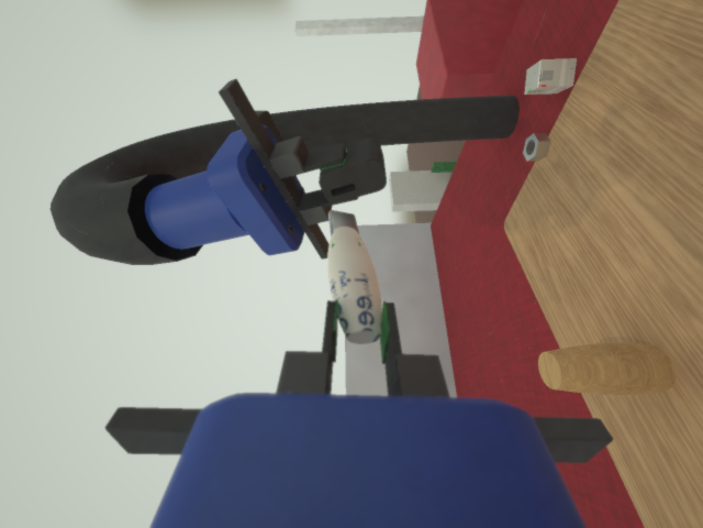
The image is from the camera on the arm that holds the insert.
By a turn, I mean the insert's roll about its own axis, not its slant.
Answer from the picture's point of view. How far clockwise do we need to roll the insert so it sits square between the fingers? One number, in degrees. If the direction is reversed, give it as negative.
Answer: -15.9
